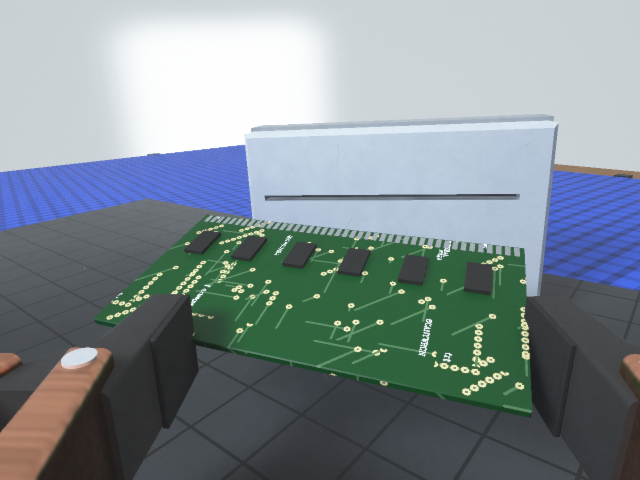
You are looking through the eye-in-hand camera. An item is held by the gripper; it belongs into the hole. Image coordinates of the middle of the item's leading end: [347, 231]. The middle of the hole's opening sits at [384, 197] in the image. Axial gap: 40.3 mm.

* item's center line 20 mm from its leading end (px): [323, 275]
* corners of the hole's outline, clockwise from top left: [269, 195], [514, 193], [513, 199], [269, 200]
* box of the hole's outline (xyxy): [269, 193, 514, 200]
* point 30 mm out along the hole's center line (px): [378, 220]
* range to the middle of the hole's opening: 16.0 cm
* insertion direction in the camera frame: [0.20, -0.31, 0.93]
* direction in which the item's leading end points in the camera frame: [0.33, -0.53, 0.78]
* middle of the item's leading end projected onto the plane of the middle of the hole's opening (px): [363, 198]
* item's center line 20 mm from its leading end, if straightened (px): [334, 257]

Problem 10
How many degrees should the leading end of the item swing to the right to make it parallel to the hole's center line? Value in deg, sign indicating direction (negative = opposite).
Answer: -8

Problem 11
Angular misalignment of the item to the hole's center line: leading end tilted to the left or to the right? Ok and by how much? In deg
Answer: right, 8°

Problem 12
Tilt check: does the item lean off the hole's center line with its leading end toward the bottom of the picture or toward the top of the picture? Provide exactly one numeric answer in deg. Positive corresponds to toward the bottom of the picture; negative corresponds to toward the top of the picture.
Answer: -15

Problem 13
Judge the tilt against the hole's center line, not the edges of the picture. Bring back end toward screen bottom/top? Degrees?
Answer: Toward screen top, 15°

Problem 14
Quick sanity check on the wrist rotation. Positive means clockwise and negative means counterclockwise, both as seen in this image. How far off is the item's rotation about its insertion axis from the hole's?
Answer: 2°

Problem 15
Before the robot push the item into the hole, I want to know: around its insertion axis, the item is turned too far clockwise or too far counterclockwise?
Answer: Too far clockwise

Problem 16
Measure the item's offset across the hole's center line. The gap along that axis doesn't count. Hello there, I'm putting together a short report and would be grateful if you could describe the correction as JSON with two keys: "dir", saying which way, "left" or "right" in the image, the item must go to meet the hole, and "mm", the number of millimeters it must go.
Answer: {"dir": "right", "mm": 7.4}
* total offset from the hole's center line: 7.4 mm
